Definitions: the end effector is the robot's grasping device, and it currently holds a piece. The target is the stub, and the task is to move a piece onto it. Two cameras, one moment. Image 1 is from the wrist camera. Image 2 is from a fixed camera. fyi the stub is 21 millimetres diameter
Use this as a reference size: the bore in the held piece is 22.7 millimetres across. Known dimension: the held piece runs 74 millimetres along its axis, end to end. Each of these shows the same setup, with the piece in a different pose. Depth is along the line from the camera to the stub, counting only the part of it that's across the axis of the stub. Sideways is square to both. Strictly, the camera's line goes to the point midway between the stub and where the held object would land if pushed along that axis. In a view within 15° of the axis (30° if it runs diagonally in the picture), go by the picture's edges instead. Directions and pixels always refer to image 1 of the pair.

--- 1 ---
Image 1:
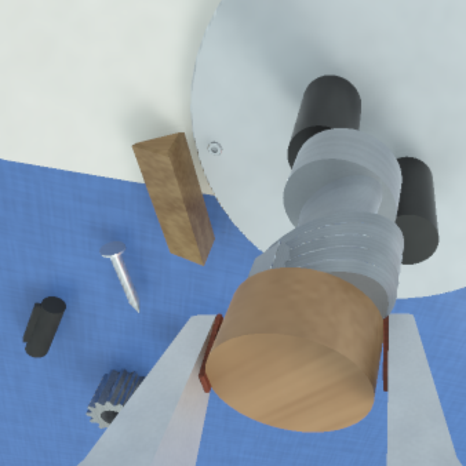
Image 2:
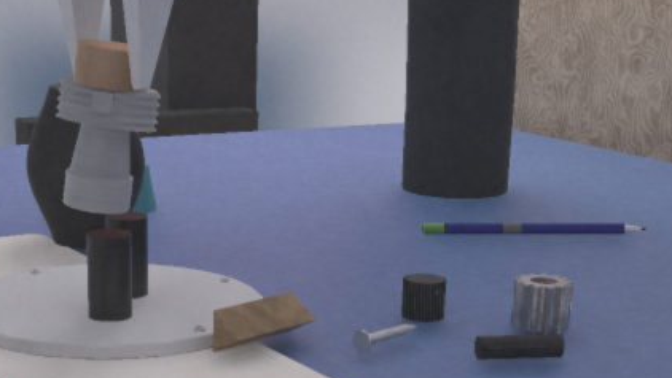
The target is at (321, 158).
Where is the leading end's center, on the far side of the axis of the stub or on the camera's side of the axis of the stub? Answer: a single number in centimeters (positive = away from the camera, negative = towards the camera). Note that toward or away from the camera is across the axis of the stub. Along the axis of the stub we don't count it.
-0.2

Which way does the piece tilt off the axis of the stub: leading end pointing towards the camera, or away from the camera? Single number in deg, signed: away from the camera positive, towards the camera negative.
-6

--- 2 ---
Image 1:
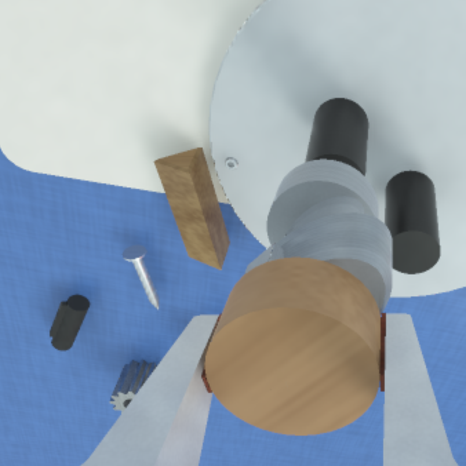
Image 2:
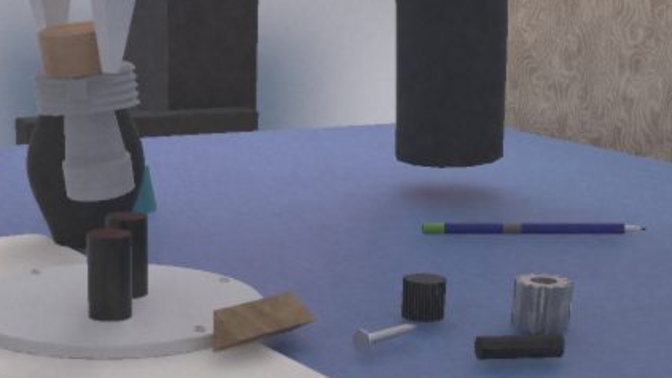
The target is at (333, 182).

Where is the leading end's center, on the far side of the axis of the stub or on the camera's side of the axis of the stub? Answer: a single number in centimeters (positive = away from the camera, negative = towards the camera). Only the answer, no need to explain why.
-0.4

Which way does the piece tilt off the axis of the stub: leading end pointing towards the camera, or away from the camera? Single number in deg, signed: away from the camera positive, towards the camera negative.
9

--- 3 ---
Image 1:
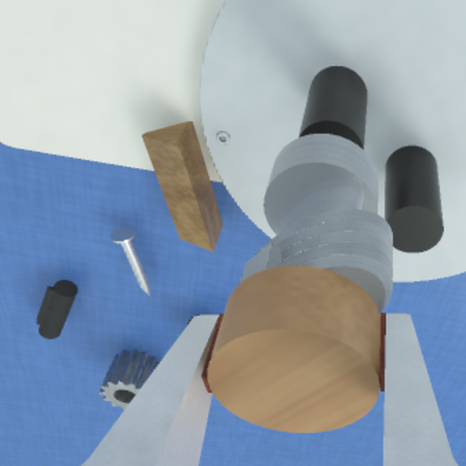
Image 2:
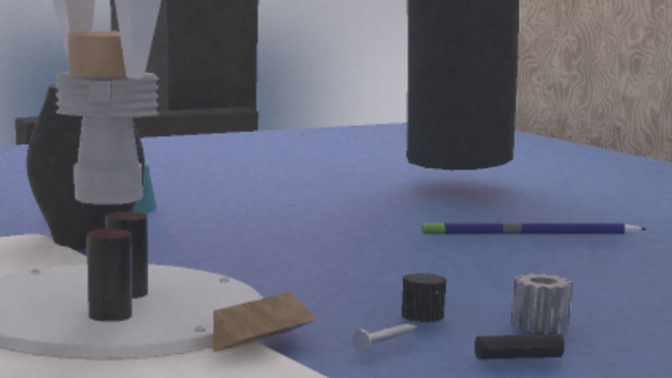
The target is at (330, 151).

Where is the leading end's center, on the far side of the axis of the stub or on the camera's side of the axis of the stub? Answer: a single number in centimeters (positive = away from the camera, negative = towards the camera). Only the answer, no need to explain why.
0.0

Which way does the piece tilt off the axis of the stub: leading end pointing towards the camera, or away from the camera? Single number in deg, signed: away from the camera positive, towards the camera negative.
0

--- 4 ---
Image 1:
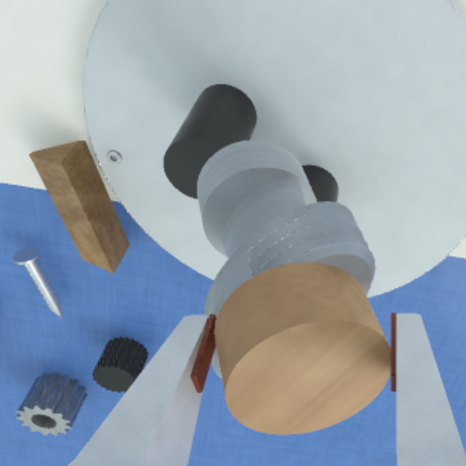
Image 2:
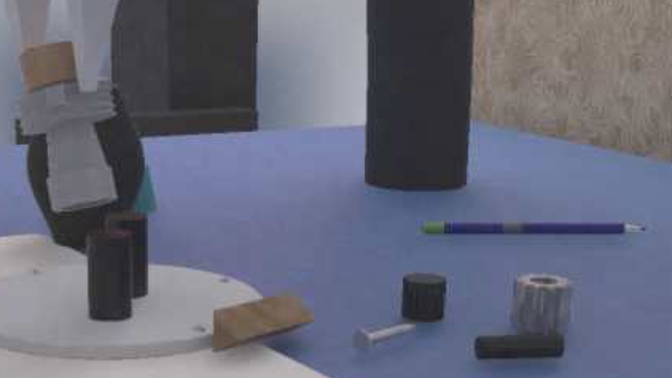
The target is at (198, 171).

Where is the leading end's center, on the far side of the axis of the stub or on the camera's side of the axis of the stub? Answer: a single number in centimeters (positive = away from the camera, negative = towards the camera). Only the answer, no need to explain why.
-0.9

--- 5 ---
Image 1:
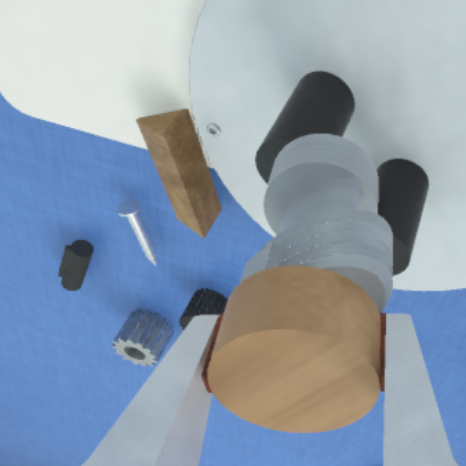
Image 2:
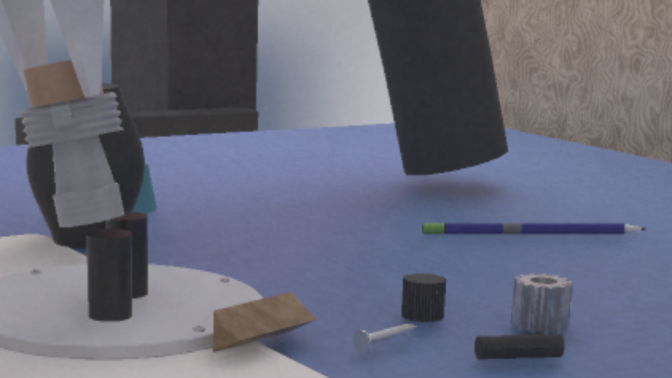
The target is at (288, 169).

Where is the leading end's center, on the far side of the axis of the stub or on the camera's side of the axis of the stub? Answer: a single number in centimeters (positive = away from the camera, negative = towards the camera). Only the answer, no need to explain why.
-0.6

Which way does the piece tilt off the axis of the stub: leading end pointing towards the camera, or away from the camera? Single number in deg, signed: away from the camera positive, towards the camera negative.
9

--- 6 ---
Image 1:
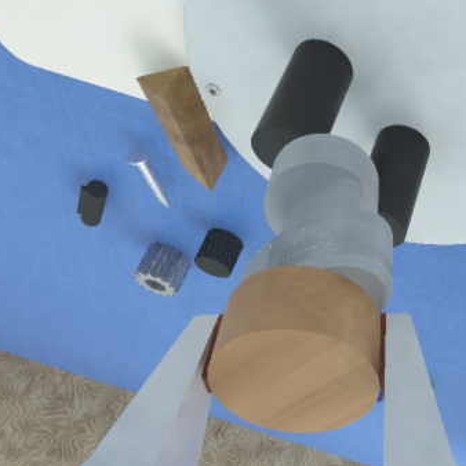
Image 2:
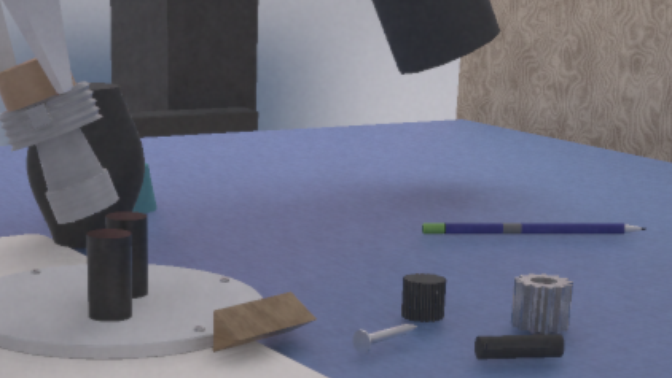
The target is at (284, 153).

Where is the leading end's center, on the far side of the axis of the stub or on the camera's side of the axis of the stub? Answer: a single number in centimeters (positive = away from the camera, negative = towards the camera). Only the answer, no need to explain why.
-0.7

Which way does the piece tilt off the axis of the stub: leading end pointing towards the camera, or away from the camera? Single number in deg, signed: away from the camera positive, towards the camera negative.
20
